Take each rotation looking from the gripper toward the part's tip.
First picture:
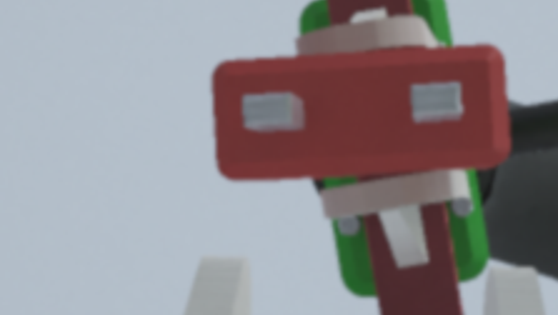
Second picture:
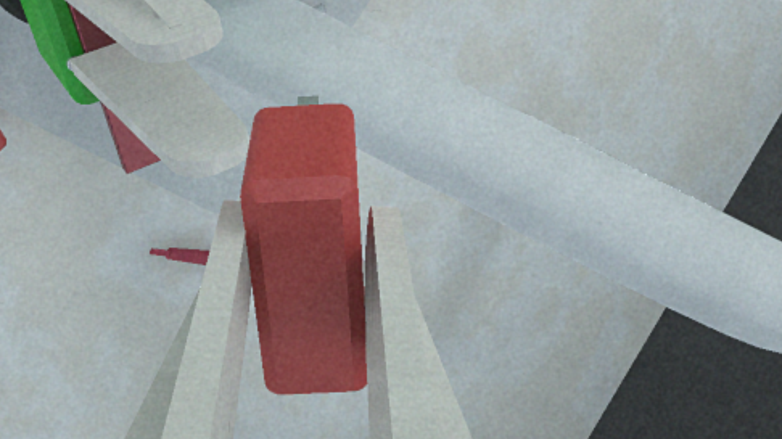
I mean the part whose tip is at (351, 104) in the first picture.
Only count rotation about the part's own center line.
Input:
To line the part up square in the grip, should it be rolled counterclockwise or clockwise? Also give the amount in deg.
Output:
Clockwise, 6°
